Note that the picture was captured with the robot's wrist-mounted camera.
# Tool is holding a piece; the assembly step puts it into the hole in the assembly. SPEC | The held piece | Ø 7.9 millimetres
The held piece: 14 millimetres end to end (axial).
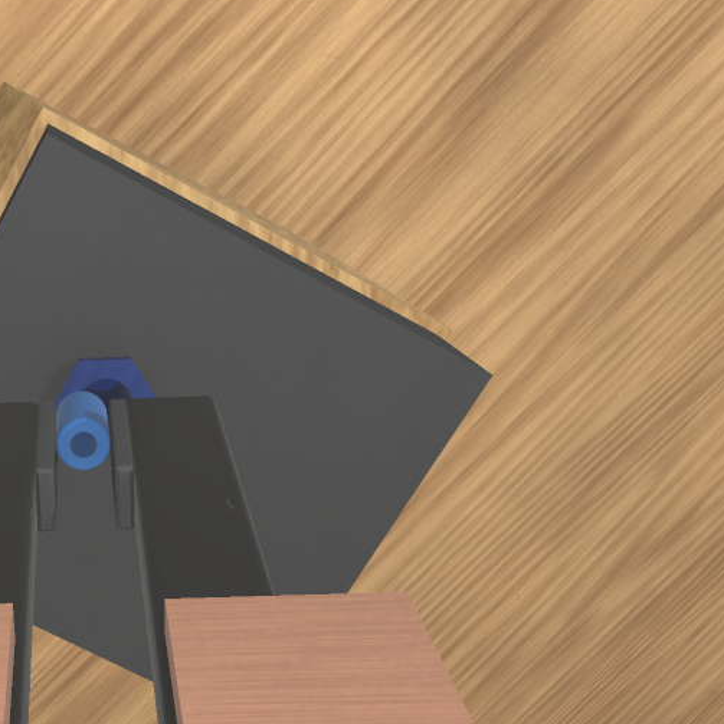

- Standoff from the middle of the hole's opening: 6.9 mm
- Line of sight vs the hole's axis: 17°
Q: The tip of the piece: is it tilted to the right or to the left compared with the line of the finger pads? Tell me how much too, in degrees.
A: 1° left
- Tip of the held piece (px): [81, 415]
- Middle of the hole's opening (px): [106, 404]
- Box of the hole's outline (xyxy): [79, 378, 132, 429]
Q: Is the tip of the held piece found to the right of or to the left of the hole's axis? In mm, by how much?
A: 4.1 mm left
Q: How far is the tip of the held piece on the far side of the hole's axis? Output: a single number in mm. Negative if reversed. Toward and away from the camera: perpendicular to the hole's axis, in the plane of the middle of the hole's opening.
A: -0.8
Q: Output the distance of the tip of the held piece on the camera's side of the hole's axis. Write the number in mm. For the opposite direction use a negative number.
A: +0.8
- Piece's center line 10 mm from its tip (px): [82, 435]
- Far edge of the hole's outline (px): [108, 429]
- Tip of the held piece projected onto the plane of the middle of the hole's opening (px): [80, 402]
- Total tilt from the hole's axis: 0°
